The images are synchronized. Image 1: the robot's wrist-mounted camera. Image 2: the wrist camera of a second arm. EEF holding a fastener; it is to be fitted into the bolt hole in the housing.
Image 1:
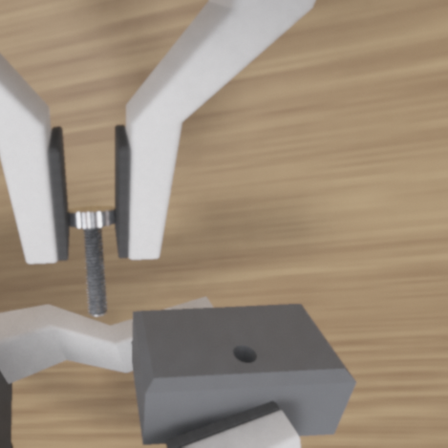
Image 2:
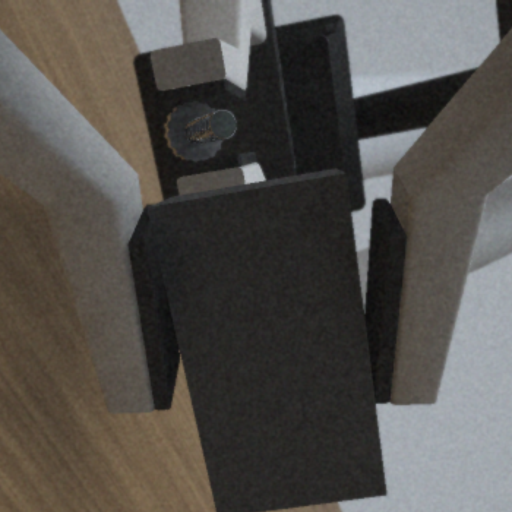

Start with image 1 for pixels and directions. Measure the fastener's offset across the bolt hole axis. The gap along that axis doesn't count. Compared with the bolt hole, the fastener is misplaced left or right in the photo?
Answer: Left
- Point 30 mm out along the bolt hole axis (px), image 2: (305, 278)
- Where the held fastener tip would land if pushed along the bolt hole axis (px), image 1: (98, 331)
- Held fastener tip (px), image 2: (223, 124)
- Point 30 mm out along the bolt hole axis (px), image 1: (274, 218)
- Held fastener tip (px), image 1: (98, 312)
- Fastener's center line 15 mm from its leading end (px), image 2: (200, 130)
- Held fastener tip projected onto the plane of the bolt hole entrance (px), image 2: (219, 123)
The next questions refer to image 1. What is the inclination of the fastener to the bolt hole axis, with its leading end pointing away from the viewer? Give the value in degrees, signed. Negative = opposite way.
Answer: -19
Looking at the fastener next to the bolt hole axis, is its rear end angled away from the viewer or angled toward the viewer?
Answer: Away
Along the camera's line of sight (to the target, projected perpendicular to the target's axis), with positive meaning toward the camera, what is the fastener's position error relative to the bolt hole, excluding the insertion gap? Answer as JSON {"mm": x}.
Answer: {"mm": -1}
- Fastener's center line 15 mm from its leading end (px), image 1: (93, 240)
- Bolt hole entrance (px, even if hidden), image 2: (310, 321)
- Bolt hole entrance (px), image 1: (244, 353)
